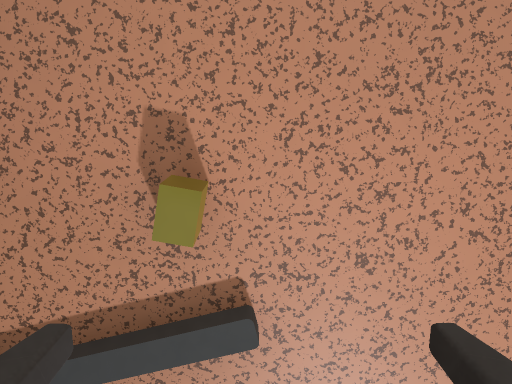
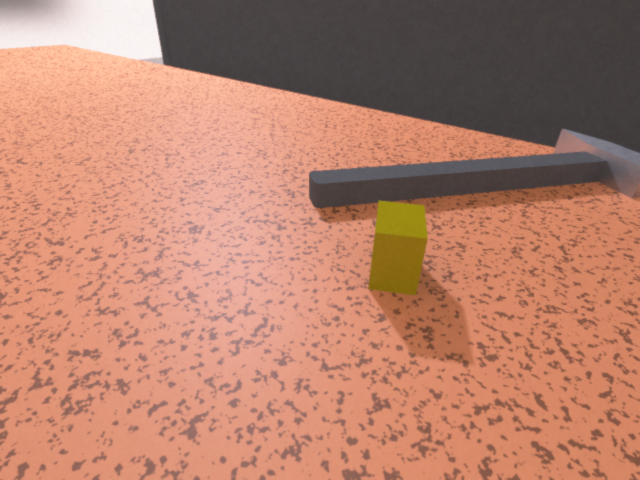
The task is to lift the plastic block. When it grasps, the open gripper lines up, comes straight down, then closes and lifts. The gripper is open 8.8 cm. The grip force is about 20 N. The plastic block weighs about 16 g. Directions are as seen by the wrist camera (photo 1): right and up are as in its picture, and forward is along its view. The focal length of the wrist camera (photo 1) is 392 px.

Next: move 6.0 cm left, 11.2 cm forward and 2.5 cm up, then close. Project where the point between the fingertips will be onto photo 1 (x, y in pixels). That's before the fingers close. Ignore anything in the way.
[140, 212]

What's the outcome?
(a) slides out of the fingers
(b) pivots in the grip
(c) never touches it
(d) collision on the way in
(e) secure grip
e
